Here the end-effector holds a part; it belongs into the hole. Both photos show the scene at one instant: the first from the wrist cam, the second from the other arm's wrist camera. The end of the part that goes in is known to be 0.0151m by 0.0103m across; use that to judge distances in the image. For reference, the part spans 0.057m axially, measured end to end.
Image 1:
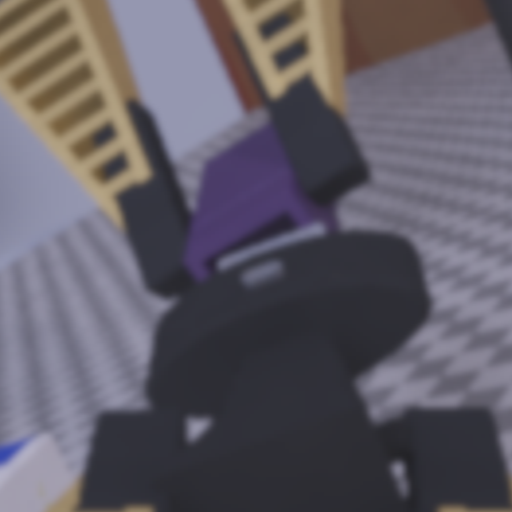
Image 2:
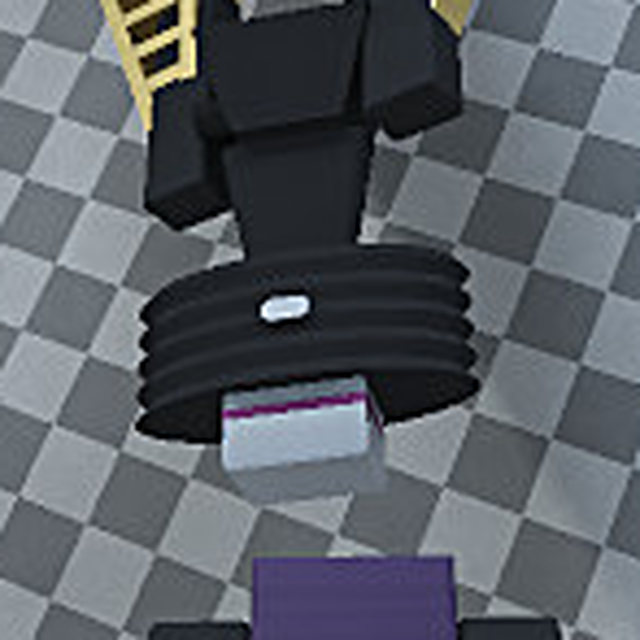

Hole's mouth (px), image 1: (263, 263)
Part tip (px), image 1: (283, 271)
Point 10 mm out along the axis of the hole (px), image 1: (261, 293)
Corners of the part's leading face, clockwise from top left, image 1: (223, 259), (318, 223), (343, 282), (249, 317)
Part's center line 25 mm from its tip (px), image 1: (286, 357)
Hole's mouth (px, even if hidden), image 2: (353, 582)
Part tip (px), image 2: (306, 481)
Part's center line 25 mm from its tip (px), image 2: (301, 277)
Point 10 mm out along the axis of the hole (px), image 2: (352, 491)
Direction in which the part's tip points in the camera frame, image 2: [0.04, 0.86, -0.52]
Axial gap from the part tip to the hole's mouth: 10.6 mm
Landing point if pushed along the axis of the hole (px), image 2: (306, 578)
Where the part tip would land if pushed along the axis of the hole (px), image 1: (284, 240)
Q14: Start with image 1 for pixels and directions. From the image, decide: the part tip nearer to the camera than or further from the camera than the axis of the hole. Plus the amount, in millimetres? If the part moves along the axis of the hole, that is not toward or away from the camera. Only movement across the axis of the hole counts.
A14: Nearer, 4.0 mm
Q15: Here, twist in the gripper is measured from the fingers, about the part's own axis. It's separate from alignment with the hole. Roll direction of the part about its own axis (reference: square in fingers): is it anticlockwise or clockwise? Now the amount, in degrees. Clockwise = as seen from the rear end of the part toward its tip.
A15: Anticlockwise, 21 degrees
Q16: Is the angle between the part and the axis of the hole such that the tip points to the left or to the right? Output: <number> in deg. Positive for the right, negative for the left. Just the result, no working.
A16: -1
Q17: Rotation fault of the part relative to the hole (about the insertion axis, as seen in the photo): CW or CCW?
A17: CW
